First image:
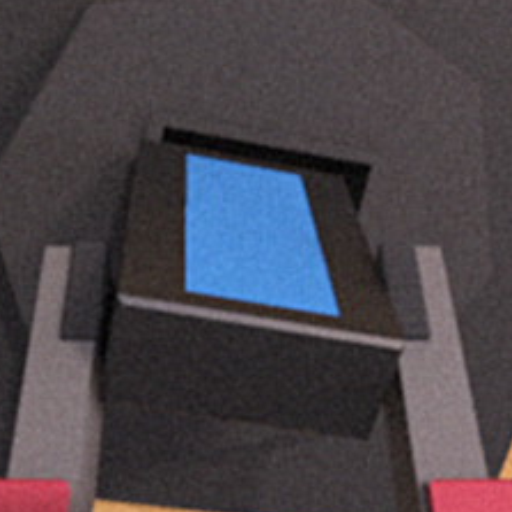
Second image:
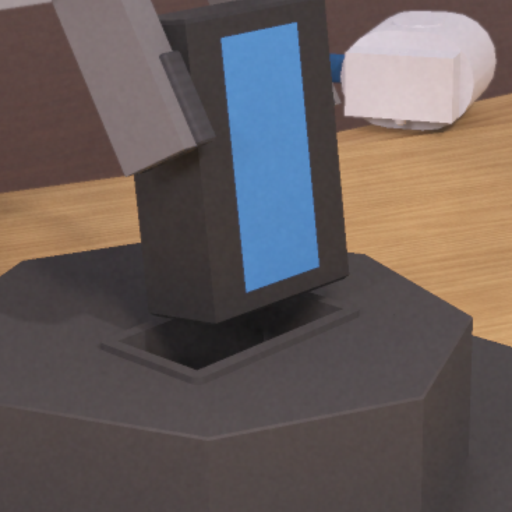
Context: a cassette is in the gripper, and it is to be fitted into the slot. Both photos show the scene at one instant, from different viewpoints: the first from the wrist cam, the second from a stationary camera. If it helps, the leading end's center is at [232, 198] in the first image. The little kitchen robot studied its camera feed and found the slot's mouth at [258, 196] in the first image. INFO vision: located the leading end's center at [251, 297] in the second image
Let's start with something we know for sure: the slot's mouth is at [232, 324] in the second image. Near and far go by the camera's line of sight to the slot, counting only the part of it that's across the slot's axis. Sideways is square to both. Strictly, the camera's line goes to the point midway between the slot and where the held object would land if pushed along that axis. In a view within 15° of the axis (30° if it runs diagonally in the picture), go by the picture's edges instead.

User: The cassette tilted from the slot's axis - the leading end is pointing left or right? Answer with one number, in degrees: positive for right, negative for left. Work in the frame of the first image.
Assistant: +5

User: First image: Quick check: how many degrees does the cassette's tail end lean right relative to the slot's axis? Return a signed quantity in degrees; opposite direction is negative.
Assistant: -5

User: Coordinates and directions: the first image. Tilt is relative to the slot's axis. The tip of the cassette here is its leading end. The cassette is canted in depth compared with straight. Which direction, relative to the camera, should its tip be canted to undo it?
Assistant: Away from the camera

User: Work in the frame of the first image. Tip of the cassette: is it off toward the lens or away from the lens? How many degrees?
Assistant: Toward the lens, 6°
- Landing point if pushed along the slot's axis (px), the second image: [251, 316]
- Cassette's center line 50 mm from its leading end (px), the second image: [228, 68]
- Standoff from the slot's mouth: 4.4 mm

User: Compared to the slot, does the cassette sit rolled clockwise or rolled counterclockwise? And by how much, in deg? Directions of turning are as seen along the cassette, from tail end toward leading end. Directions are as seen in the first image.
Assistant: 0°

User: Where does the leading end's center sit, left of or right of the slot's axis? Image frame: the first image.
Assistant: Left

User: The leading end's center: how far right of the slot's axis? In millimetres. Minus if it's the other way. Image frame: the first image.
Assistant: -5.5
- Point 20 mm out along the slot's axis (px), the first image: [271, 225]
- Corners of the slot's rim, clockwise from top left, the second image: [117, 340], [263, 284], [343, 308], [197, 370]
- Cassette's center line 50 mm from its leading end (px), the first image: [245, 327]

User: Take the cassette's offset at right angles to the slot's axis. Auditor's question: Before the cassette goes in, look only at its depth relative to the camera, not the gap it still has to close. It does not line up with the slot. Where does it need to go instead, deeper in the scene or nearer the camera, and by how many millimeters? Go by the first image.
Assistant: Deeper in the scene, 3.2 mm

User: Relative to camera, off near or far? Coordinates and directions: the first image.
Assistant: Near

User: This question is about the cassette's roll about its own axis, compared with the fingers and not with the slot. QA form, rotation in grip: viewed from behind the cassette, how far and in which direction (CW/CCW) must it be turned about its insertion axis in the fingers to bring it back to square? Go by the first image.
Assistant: 12° CCW

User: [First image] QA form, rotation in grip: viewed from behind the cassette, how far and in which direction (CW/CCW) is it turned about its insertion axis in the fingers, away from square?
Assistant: 12° CW
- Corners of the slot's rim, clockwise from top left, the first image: [163, 125], [372, 164], [345, 260], [145, 227]
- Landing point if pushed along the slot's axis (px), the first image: [230, 192]
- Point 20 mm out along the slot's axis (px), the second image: [231, 236]
